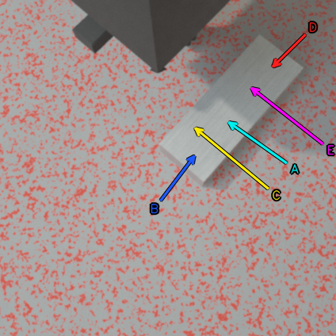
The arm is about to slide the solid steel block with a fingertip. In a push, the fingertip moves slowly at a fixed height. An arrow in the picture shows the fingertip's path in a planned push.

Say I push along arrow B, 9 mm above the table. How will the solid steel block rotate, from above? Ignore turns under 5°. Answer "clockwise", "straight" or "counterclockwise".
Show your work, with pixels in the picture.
The push goes from (161, 200) to (194, 156).
In the picture, it goes mostly up.
The center of mass is at (231, 110).
The push's line passes through the center of mass.
Pushing up, through the center of mass, slides it with almost no turn.
Answer: straight
